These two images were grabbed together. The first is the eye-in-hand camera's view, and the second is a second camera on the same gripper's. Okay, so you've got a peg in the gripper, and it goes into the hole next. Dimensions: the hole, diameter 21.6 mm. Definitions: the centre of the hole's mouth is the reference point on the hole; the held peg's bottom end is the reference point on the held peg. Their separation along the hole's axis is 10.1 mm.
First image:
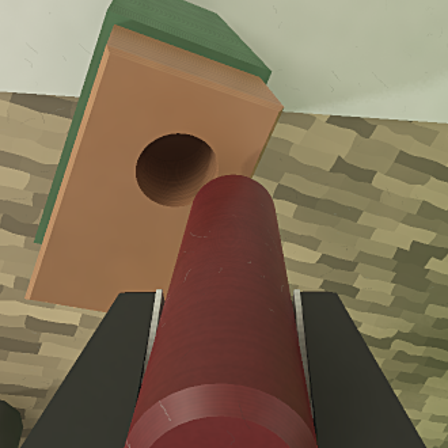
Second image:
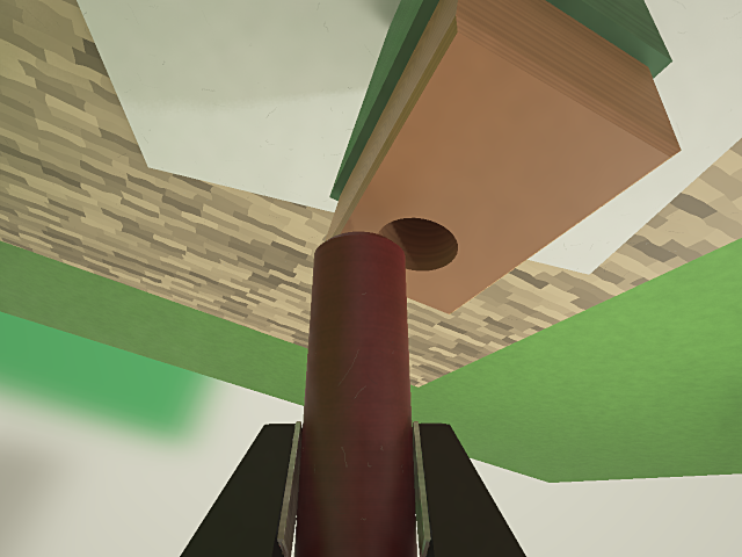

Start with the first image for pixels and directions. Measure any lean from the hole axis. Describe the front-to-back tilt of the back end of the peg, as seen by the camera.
Leaning toward the camera

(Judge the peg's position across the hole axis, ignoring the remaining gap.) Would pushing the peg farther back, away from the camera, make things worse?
Yes

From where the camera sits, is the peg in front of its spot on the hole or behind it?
behind
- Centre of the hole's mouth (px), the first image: (177, 171)
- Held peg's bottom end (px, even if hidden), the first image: (233, 211)
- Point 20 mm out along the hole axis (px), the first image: (183, 212)
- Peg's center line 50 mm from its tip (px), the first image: (226, 347)
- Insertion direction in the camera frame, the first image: [-0.19, -0.36, 0.91]
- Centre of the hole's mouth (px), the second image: (416, 246)
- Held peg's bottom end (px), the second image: (359, 250)
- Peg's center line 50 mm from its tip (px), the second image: (356, 489)
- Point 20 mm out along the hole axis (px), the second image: (405, 311)
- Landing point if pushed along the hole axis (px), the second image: (367, 219)
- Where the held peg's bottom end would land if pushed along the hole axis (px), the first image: (227, 192)

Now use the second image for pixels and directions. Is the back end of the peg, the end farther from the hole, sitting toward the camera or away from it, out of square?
Away from it

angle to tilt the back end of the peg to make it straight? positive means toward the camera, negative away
+8.7°
